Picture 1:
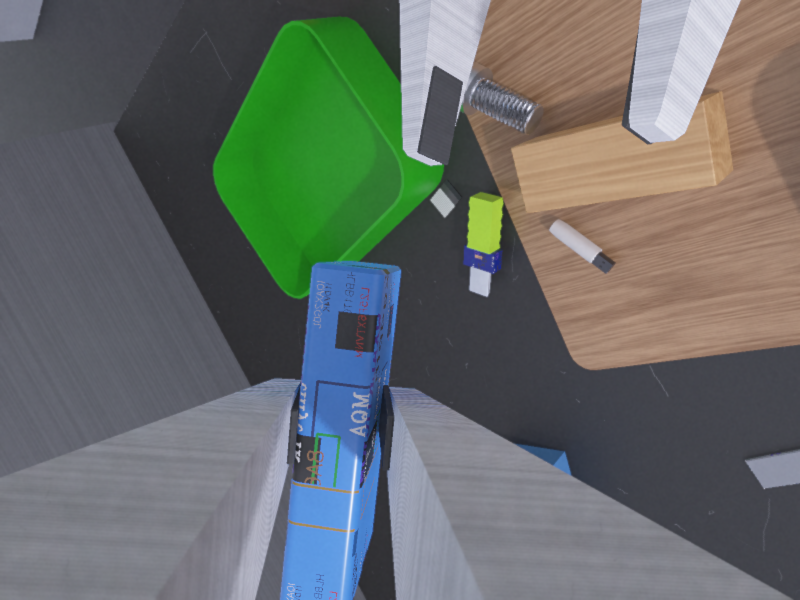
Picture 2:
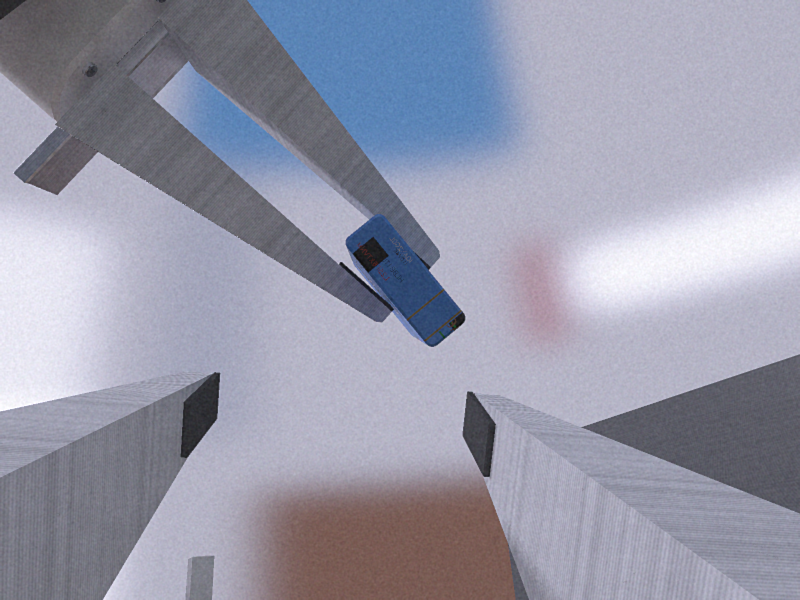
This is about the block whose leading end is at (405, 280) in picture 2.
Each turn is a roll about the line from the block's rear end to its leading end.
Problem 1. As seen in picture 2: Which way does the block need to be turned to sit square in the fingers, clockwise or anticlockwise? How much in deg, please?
anticlockwise, 9°
